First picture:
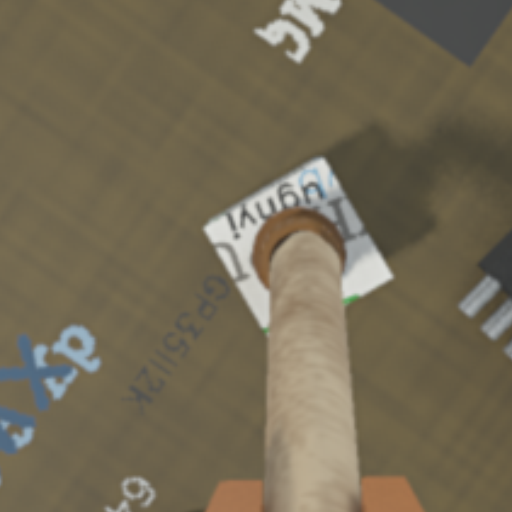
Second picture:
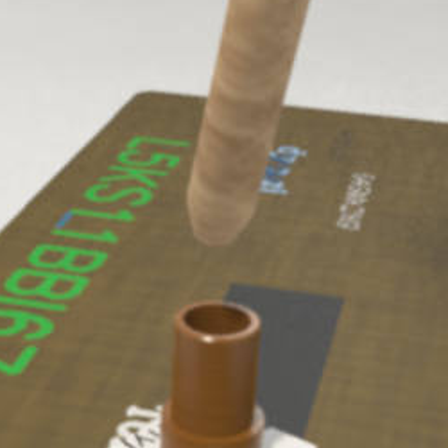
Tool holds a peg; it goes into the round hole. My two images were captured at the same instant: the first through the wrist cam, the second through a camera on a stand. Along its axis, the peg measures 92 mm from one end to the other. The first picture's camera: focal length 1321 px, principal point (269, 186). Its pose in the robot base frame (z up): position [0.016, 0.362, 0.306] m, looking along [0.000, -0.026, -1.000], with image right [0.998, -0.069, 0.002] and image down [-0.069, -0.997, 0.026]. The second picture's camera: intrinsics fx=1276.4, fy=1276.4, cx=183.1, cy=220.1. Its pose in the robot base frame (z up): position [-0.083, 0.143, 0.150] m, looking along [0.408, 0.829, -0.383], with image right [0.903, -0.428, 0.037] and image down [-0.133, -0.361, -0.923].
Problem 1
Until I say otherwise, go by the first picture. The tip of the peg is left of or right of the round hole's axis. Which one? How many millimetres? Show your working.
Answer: Tip at (304, 250), round hole at (301, 263)
Gap along the axis ≈ 16.9 mm
Pushed straight in, it lands at (302, 244)
Its miss has a component of 0.5 px right
Scale that way ≈ 4.91 px/mm
Offset = 0.5 / 4.91 = 0.1 mm
Answer: 0.1 mm right

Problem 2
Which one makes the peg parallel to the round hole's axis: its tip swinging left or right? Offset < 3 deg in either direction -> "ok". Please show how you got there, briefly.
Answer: Tip at (304, 250)
50 mm back along its center line: (309, 389)
If it were straight, that would be at (314, 275)
The difference has a component of 4.2 px left
At about 6.48 px/mm, that's 4.2 / 6.48 = 0.6 mm
Its back end leans asin(0.6 / 50) = 1° that way, so its tip points right
Answer: ok

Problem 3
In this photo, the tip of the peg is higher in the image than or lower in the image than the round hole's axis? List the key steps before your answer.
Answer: Tip at (304, 250), round hole at (301, 263)
Gap along the axis ≈ 16.9 mm
Pushed straight in, it lands at (302, 244)
Its miss has a component of 19.0 px up in the image
Scale that way ≈ 4.91 px/mm
Offset = 19.0 / 4.91 = 3.9 mm
Answer: higher

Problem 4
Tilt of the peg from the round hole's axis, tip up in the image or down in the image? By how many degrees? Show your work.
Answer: Tip at (304, 250)
50 mm back along its center line: (309, 389)
If it were straight, that would be at (314, 275)
The difference has a component of 117.5 px down in the image
At about 6.46 px/mm, that's 117.5 / 6.46 = 18.2 mm
Its back end leans asin(18.2 / 50) = 21° that way, so its tip points up in the image
Answer: 21 deg up
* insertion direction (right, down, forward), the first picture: [0.00, -0.03, 1.00]
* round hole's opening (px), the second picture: (217, 319)
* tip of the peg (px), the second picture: (214, 231)
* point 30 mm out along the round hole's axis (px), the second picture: (224, 174)
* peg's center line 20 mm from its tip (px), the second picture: (233, 152)
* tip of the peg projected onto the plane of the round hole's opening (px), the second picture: (210, 310)
